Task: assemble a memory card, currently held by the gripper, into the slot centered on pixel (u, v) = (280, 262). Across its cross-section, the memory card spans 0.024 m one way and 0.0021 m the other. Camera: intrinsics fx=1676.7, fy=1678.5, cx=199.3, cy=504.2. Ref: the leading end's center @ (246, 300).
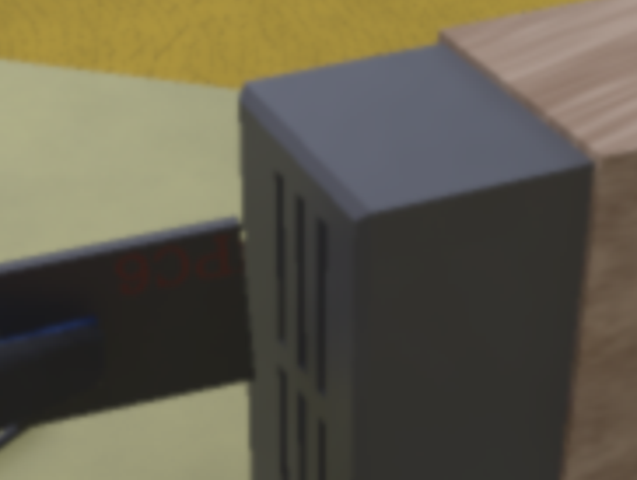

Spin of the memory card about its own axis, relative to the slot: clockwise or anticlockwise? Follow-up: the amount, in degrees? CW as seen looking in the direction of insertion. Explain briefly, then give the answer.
Across its leading end, its midline runs from (239, 219) to (254, 375)
Matched to the slot, that would run from (238, 217) to (254, 377)
So it's rolled about 2° clockwise
Answer: 2° clockwise
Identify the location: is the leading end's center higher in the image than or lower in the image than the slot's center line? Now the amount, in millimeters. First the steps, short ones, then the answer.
Leading end at (246, 300), slot at (280, 262)
Gap along the axis ≈ 4.3 mm
Pushed straight in, it lands at (277, 293)
Its miss has a component of 29.2 px toward the bottom of the picture
Scale that way ≈ 7.94 px/mm
Offset = 29.2 / 7.94 = 3.7 mm
Answer: 3.7 mm lower
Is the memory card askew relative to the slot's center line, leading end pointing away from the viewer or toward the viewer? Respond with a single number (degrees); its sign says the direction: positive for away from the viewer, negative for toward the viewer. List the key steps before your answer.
Leading end at (246, 300)
10 mm back along its center line: (170, 316)
If it were straight, that would be at (173, 317)
The difference has a component of 3.3 px away from the viewer
At about 2.06 px/mm, that's 3.3 / 2.06 = 1.6 mm
Its tail end leans asin(1.6 / 10) = 9° that way, so its leading end points toward the viewer
Answer: -9
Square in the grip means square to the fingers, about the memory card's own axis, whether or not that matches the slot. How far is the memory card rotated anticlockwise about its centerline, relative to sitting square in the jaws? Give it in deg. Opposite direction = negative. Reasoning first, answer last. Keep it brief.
Across its leading end, its midline runs from (239, 219) to (254, 375)
Square in the fingers, that would run from (244, 233) to (249, 361)
So it's rolled about 14° anticlockwise
Answer: 14
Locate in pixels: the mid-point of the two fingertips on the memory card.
(87, 328)
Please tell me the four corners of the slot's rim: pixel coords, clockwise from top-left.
(275, 169), (283, 178), (286, 349), (278, 339)
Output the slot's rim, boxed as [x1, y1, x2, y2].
[275, 169, 286, 349]
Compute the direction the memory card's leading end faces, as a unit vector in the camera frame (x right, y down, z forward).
[0.97, -0.21, 0.10]
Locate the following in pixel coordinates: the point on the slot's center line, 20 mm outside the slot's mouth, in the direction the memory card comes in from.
(130, 297)
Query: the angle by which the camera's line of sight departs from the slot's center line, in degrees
71
